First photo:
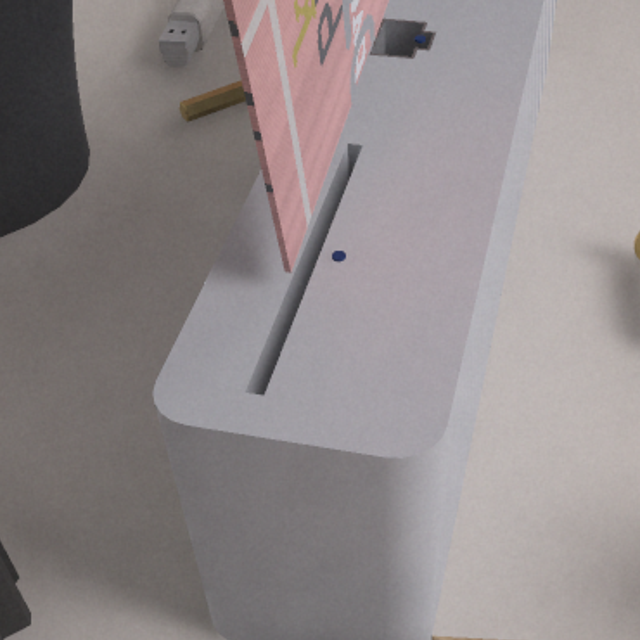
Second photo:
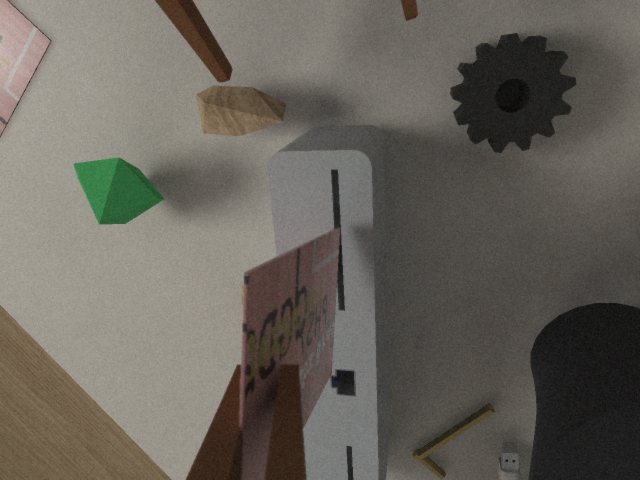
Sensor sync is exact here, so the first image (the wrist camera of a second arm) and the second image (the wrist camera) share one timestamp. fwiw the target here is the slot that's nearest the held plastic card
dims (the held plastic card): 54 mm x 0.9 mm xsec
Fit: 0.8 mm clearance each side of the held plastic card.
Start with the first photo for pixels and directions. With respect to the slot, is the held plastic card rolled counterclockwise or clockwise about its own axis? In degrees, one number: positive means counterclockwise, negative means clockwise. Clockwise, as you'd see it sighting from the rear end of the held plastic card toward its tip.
-3

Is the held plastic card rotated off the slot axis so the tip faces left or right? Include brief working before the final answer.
Tip at (342, 121)
10 mm back along its center line: (336, 67)
If it were straight, that would be at (340, 54)
The difference has a component of 4.4 px left
At about 7.35 px/mm, that's 4.4 / 7.35 = 0.6 mm
Its rear end leans asin(0.6 / 10) = 3° that way, so its tip points right
Answer: Right

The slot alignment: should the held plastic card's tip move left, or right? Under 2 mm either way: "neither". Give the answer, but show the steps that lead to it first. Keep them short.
Tip at (342, 121), slot at (311, 253)
Gap along the axis ≈ 9.7 mm
Pushed straight in, it lands at (344, 179)
Its miss has a component of 37.2 px right
Scale that way ≈ 6.82 px/mm
Offset = 37.2 / 6.82 = 5.5 mm
Answer: Left

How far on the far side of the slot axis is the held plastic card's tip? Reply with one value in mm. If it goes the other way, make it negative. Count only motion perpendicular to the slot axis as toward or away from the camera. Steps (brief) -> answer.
The first photo: tip at (342, 121), slot at (311, 253)
The second photo: tip at (334, 301), slot at (338, 244)
Let g be the gap along the axis, d the offset away from the first photo's camera, and s the offset to the right in the first photo
s ≈ 5.5 mm
In the first photo it looks 18.3 mm out along the axis: 0.79 g + 0.62 d - 0.02 s = 18.3
In the second photo it looks 7.1 mm across the axis (right is positive): 0.65 d - 0.76 s = 7.1
Solving: g = 9.7 mm, d = 17.4 mm
Answer: 17.4

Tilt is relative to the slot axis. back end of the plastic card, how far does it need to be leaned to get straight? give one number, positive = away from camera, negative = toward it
+15°

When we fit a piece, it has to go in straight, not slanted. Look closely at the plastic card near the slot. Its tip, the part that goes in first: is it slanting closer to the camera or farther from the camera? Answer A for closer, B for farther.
B
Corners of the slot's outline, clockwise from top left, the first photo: (347, 143), (362, 145), (264, 395), (245, 392)
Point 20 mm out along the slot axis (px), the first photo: (302, 125)
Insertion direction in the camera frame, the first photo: [0.03, 0.63, 0.78]
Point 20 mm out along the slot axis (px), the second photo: (327, 268)
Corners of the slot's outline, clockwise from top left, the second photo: (330, 169), (338, 169), (345, 310), (338, 310)
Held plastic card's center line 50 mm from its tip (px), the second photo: (296, 349)
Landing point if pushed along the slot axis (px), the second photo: (339, 288)

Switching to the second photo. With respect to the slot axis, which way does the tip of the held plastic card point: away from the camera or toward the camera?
Away
